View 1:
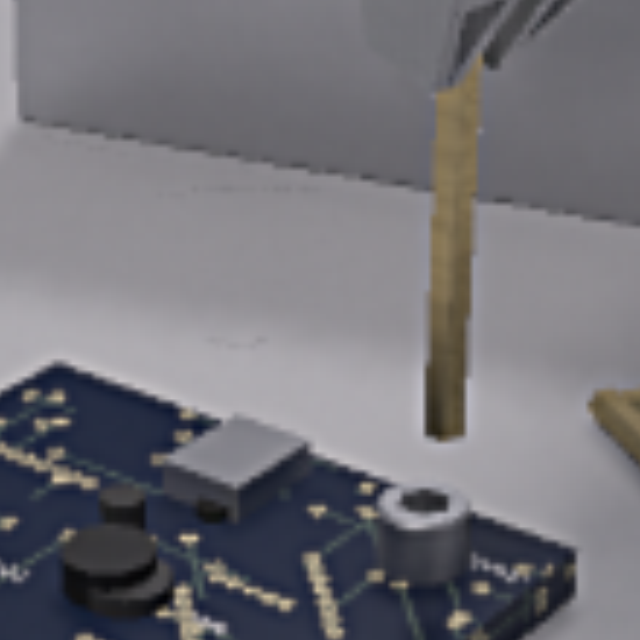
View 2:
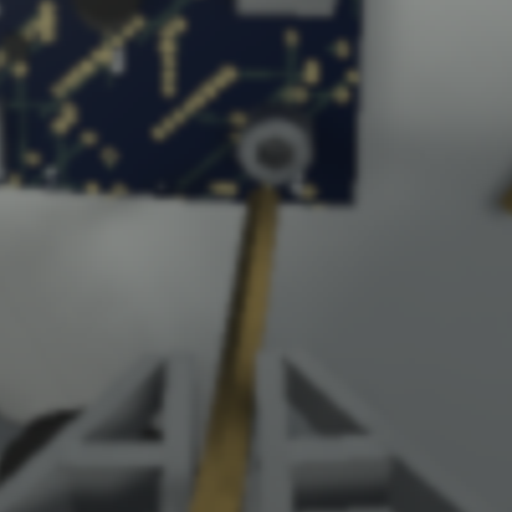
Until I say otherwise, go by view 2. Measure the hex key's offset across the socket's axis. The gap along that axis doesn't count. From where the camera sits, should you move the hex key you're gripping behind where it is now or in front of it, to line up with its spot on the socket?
In front
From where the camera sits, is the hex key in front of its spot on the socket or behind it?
behind
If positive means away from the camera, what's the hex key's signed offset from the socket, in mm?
+2.1 mm
